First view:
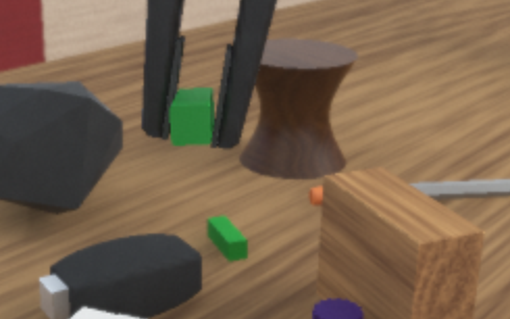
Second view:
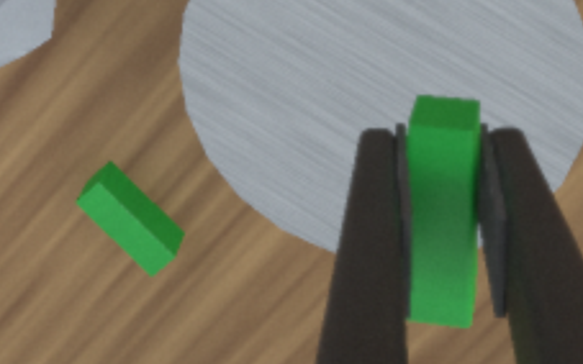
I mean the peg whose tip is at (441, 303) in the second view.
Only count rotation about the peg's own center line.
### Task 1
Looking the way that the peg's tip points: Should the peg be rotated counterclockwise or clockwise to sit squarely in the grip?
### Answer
counterclockwise
